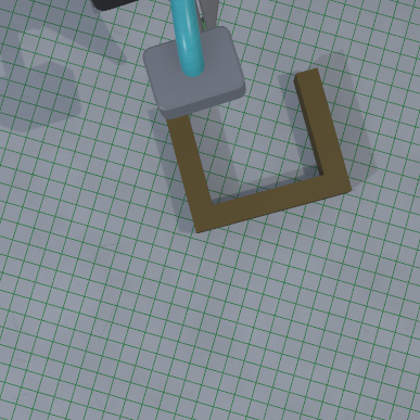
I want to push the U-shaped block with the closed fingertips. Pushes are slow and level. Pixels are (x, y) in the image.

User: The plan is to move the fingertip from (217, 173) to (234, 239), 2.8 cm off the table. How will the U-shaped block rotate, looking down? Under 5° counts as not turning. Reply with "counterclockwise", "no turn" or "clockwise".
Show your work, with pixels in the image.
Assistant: In the image, it goes mostly down.
The center of mass is at (261, 167).
The push's line passes left of the center of mass.
Pushing down, left of the center of mass, turns it counterclockwise.
Answer: counterclockwise
